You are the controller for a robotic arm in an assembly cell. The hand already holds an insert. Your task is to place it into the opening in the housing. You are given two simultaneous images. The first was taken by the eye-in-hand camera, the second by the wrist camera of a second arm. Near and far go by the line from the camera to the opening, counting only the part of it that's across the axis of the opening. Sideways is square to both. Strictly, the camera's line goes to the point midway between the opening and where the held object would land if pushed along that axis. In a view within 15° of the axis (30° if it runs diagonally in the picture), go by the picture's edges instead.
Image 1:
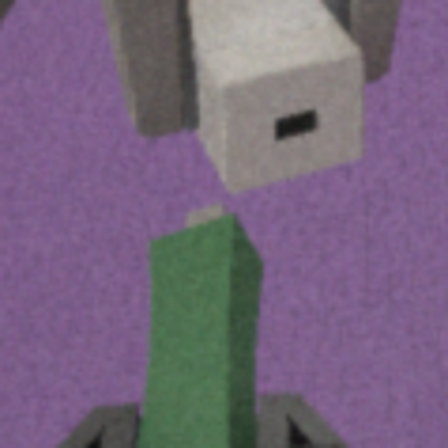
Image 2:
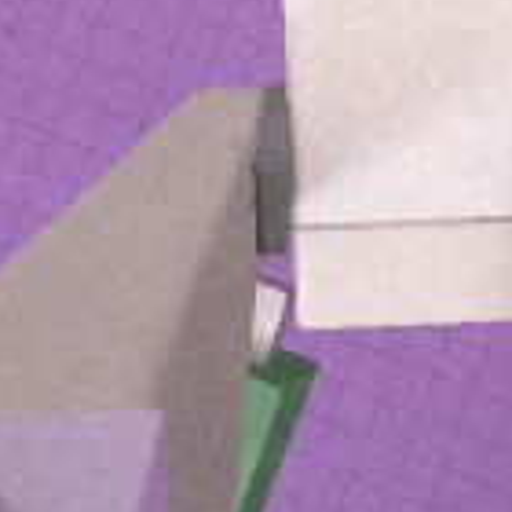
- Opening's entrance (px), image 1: x=296, y=124
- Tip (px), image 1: x=208, y=214
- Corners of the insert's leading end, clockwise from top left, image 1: x=187, y=213, x=221, y=201, x=230, y=215, x=195, y=226
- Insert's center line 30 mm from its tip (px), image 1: x=201, y=404
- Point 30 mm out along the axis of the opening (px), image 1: x=395, y=274
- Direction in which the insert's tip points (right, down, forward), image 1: [-0.08, -0.60, 0.80]
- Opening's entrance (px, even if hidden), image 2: x=415, y=294
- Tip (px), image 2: x=268, y=281
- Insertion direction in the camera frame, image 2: [-0.04, -1.00, -0.05]
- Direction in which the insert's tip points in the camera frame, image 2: [0.29, -0.95, -0.08]
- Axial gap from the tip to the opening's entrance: 0.1 cm
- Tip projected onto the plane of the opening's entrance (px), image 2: x=268, y=270
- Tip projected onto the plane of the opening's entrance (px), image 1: x=206, y=209

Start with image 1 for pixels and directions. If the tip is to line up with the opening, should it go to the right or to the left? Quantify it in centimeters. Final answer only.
Right, 1.5 cm

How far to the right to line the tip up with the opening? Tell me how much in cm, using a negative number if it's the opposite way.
1.5

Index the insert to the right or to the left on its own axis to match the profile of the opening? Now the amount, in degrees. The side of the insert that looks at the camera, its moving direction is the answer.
Unclear from this view: probably between 4.0° left and 27.0° right. I'd look again from closer, or from another side.

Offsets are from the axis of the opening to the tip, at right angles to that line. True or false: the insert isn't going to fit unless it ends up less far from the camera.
True

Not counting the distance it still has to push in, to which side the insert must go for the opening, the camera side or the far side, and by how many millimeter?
To the camera side, 5 mm.

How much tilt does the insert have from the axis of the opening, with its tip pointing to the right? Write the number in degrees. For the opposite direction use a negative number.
18.7

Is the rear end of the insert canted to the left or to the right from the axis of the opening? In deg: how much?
Left, 18.7°

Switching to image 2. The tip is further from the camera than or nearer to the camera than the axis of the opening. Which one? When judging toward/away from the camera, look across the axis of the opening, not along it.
Further

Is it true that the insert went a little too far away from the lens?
Yes
